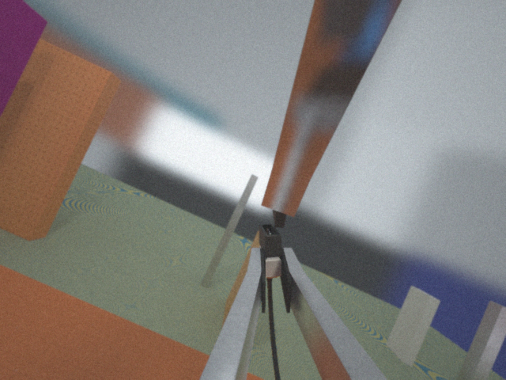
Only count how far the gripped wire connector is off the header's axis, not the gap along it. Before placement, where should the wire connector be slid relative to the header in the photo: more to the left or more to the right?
It should be slid more to the left.

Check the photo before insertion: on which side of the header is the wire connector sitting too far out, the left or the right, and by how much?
The right, 5 mm

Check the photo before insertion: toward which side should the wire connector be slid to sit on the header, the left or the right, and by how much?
The left, 5 mm

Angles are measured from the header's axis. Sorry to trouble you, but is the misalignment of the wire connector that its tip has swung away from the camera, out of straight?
Yes

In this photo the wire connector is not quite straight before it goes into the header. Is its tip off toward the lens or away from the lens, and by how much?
Away from the lens, 19.1°

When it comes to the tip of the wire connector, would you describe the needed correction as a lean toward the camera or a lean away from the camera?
Toward

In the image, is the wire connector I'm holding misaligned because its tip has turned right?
No

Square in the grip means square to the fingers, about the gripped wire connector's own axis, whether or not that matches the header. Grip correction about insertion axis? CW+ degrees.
+14.2°

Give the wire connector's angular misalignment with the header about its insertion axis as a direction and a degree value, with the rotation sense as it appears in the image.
clockwise 8.4 deg

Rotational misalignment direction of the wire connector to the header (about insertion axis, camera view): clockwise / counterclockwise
clockwise
